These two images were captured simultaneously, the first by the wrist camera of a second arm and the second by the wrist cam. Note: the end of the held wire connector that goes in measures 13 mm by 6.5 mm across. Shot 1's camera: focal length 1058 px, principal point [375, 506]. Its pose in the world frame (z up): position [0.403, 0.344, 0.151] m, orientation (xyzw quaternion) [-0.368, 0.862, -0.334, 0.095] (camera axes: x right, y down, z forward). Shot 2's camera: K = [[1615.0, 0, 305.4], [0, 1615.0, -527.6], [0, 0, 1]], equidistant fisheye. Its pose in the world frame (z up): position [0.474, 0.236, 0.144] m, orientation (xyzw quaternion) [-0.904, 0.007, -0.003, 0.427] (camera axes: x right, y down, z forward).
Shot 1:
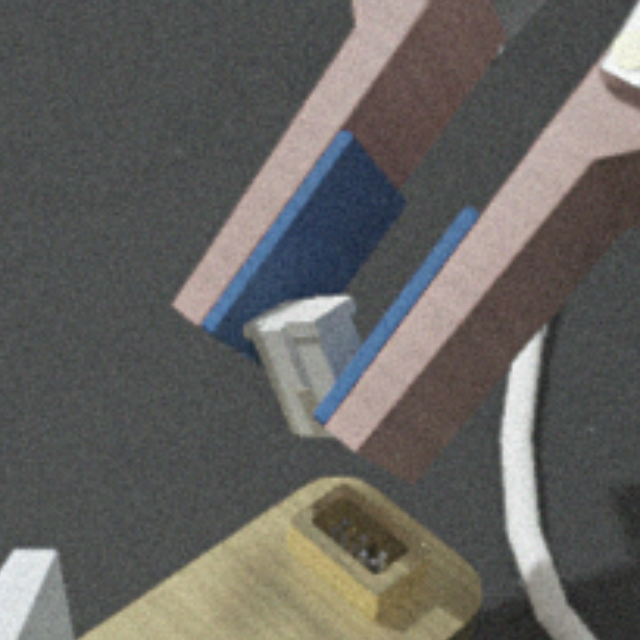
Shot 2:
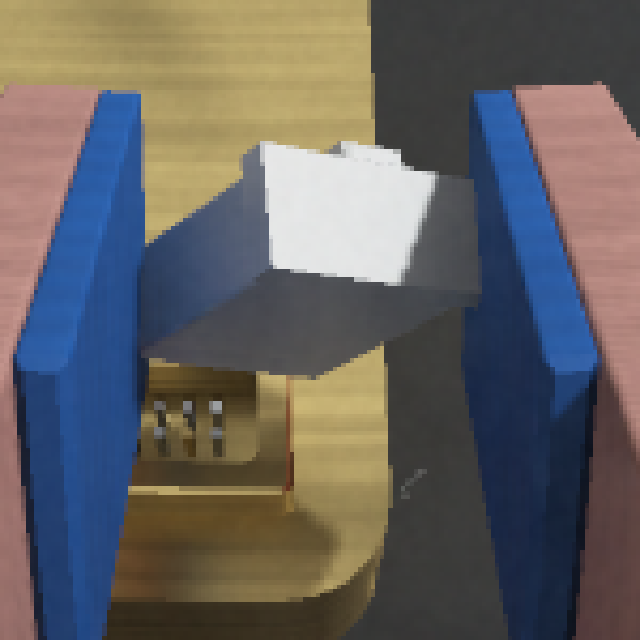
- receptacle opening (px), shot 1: [359, 535]
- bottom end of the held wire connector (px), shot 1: [339, 425]
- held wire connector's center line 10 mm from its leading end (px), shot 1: [312, 357]
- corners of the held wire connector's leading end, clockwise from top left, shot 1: [291, 436], [324, 412], [389, 415], [357, 440]
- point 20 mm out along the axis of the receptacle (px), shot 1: [370, 438]
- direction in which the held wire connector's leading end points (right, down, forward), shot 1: [0.33, 0.84, 0.42]
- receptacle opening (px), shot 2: [157, 412]
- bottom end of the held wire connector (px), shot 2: [222, 320]
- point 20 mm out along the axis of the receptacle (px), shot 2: [130, 314]
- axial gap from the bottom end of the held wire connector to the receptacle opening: 18.4 mm
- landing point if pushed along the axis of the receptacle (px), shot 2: [233, 409]
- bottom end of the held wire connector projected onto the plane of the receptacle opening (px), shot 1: [332, 514]

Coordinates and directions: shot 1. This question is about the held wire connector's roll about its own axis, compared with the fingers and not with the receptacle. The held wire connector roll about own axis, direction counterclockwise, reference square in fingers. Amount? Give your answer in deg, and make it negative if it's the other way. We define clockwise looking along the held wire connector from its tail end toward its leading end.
6

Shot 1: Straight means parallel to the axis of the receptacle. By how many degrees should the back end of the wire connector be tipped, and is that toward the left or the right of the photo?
25°, toward the right.

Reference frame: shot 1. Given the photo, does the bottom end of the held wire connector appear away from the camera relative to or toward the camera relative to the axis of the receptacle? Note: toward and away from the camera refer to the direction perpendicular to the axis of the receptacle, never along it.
away

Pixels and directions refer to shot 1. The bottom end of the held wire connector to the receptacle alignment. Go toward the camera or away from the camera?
toward

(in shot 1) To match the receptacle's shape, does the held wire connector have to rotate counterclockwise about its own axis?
no

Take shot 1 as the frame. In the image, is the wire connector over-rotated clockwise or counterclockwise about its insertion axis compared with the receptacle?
counterclockwise

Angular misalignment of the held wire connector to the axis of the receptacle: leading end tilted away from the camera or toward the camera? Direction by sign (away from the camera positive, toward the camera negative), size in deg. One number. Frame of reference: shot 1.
-22
